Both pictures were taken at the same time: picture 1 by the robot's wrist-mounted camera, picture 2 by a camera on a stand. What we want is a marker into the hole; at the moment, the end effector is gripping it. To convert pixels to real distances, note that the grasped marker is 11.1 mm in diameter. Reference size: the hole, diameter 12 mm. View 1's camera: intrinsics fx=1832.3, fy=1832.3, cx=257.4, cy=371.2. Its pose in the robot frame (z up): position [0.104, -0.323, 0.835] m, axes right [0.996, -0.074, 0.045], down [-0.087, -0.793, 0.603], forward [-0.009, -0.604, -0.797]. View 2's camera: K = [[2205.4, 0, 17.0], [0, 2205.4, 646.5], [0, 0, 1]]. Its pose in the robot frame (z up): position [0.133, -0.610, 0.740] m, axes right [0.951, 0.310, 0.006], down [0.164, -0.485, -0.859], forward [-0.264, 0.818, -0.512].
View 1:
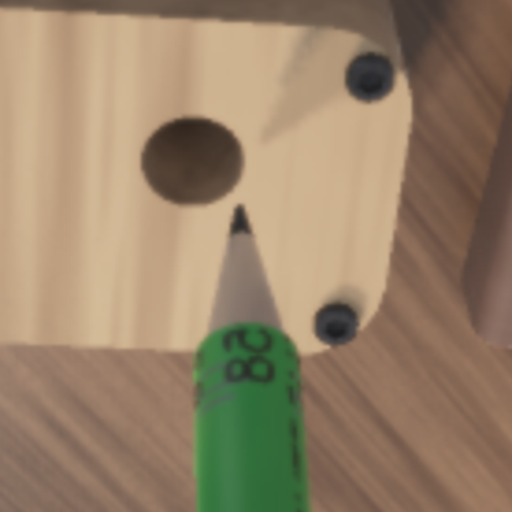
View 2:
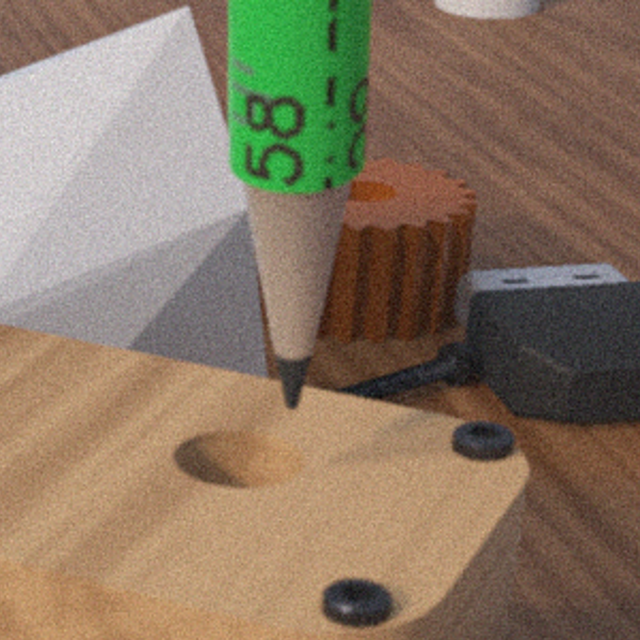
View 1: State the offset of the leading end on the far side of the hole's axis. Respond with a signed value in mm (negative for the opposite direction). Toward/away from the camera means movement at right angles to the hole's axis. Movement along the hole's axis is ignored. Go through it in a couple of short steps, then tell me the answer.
View 1: leading end at (239, 208), hole at (192, 162)
View 2: leading end at (292, 406), hole at (239, 458)
Let g be the gap along the axis, d the offset away from view 1's camera, and s the offset to the right in view 1
s ≈ 5.0 mm
In view 1 it looks 5.3 mm out along the axis: 0.51 g + 0.86 d - 0.02 s = 5.3
In view 2 it looks 4.8 mm out along the axis: 0.9 g - 0.42 d - 0.11 s = 4.8
Solving: g = 7.0 mm, d = 2.2 mm
Answer: 2.2
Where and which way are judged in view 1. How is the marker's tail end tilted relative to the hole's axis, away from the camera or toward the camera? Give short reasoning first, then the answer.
If it were straight, the marker would be seen about 32° from end-on
It's seen about 42° from end-on
Its tail end leans 42 - 32 = 10° away from the camera, so its leading end points toward the camera
Answer: away
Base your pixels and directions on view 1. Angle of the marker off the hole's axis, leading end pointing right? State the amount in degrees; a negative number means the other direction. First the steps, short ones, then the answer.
Leading end at (239, 208)
30 mm back along its center line: (248, 404)
If it were straight, that would be at (250, 367)
The difference has a component of 3.5 px left
At about 9.91 px/mm, that's 3.5 / 9.91 = 0.4 mm
Its tail end leans asin(0.4 / 30) = 1° that way, so its leading end points right
Answer: 1
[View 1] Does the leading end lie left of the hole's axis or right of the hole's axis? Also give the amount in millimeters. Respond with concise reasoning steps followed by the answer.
Leading end at (239, 208), hole at (192, 162)
Gap along the axis ≈ 6.9 mm
Pushed straight in, it lands at (237, 176)
Its miss has a component of 43.6 px right
Scale that way ≈ 8.65 px/mm
Offset = 43.6 / 8.65 = 5.0 mm
Answer: right, 5.0 mm
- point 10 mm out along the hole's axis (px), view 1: (194, 208)
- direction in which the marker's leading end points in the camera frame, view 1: [-0.04, -0.73, 0.69]
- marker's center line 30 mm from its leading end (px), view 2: (298, 89)
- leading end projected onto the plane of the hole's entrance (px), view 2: (286, 477)
